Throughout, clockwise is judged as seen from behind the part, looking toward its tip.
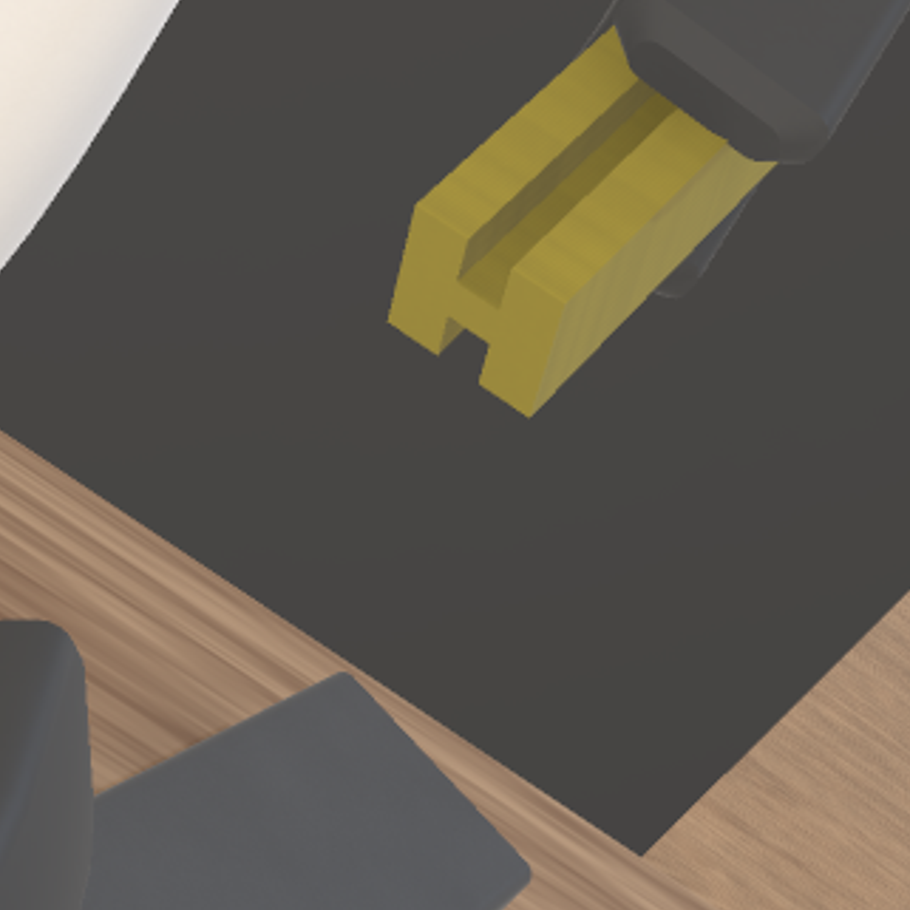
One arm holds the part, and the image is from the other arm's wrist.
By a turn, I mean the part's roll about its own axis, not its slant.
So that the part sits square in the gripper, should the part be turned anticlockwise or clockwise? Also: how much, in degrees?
16° anticlockwise
